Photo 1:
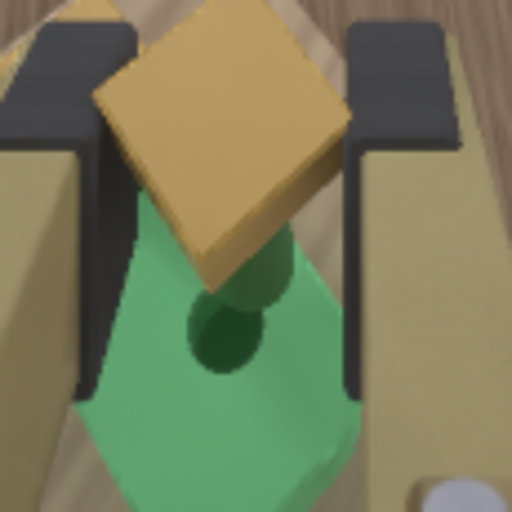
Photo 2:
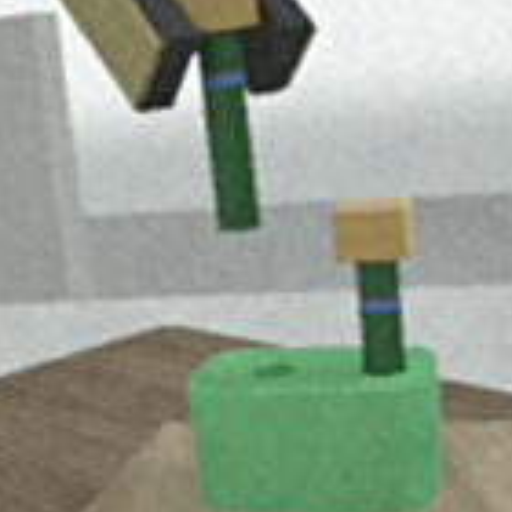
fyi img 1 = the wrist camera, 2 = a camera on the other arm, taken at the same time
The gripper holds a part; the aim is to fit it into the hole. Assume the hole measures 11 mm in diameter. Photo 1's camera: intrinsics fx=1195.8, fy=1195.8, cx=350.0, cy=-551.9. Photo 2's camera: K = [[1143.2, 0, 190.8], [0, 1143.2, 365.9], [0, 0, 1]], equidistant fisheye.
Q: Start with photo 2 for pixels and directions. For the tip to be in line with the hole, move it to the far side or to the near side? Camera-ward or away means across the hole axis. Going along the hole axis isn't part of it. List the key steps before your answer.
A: Tip at [239, 228], hole at [273, 371]
Gap along the axis ≈ 36.4 mm
Pushed straight in, it lands at [255, 377]
Its miss has a component of 4.5 px to the near side
Scale that way ≈ 1.23 px/mm
Offset = 4.5 / 1.23 = 3.7 mm
Final answer: Far side
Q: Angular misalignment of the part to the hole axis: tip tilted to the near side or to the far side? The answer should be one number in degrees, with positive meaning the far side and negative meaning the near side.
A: 0
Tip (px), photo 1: [252, 261]
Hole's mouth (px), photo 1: [225, 325]
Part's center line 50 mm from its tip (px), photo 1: [228, 133]
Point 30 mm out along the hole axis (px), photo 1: [207, 278]
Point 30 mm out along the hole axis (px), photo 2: [261, 250]
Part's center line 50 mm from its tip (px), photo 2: [213, 13]
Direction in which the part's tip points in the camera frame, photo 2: [0.12, 0.95, 0.29]
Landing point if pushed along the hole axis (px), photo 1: [267, 321]
